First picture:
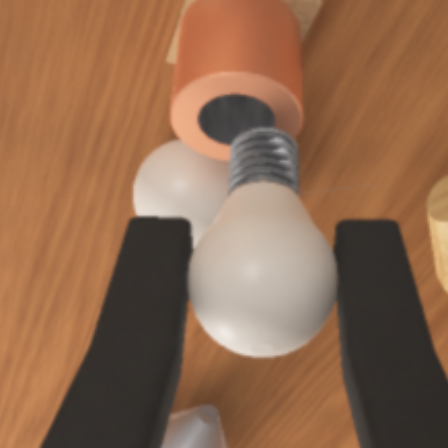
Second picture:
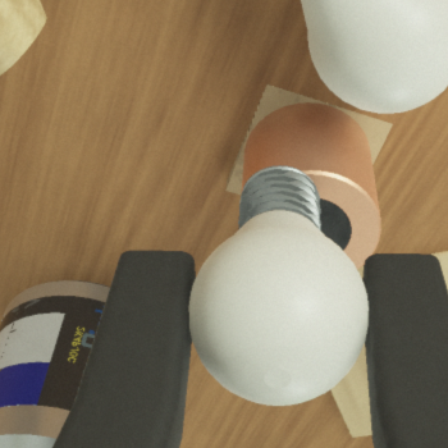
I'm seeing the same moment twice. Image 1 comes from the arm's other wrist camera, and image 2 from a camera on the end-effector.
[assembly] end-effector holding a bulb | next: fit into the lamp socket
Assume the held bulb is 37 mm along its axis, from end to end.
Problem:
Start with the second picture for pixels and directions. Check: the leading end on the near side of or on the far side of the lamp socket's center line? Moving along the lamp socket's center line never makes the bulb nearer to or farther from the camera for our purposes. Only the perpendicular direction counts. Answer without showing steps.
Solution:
Near side

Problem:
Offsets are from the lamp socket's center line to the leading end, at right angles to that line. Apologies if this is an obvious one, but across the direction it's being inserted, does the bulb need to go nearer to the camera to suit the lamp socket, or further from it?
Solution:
further

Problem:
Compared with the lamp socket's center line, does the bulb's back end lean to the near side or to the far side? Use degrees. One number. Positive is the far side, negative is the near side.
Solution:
0
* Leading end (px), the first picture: (264, 147)
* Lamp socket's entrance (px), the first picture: (236, 121)
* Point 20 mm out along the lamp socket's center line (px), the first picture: (232, 221)
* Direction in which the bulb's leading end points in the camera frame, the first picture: [0.02, -0.78, 0.63]
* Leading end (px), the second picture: (279, 196)
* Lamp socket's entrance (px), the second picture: (309, 231)
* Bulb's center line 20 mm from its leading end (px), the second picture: (278, 282)
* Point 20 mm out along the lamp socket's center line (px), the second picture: (312, 320)
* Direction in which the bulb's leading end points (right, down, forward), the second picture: [0.01, -0.56, 0.83]
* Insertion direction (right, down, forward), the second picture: [0.01, -0.56, 0.83]
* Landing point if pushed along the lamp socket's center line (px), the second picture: (279, 196)
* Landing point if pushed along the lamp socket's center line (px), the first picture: (264, 147)
